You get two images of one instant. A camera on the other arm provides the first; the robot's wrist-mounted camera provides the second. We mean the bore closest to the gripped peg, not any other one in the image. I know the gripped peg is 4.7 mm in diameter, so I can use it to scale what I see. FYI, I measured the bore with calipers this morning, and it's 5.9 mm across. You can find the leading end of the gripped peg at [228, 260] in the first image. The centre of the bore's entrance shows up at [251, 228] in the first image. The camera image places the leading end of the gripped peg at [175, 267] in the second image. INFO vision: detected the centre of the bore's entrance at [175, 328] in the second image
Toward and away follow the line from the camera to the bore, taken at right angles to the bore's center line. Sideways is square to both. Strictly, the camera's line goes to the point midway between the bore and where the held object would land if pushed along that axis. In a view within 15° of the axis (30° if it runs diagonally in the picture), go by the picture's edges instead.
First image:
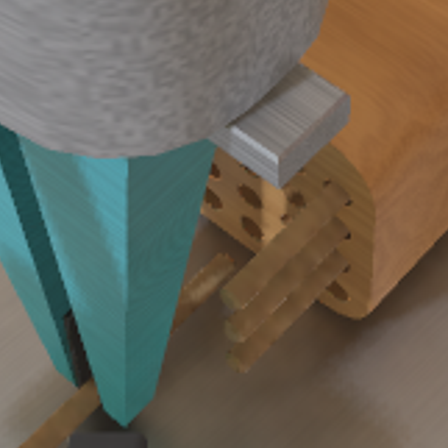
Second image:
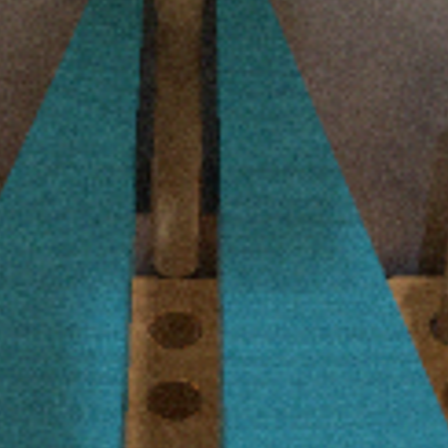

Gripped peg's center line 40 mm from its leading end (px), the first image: [80, 405]
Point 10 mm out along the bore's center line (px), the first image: [216, 262]
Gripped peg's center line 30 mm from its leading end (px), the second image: [178, 61]
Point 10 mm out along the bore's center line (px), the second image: [176, 268]
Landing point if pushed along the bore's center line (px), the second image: [174, 308]
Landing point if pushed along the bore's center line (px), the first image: [252, 237]
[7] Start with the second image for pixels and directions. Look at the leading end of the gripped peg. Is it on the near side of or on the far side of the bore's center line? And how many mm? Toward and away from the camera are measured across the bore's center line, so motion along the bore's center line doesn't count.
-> Far side, 3.2 mm
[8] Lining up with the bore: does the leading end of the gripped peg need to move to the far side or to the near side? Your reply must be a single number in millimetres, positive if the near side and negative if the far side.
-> +3.2
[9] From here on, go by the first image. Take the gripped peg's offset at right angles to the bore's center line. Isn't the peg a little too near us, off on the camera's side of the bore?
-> No
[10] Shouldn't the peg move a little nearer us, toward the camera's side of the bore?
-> Yes
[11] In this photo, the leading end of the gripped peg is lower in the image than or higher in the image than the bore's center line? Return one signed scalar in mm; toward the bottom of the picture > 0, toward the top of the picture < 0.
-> +1.4
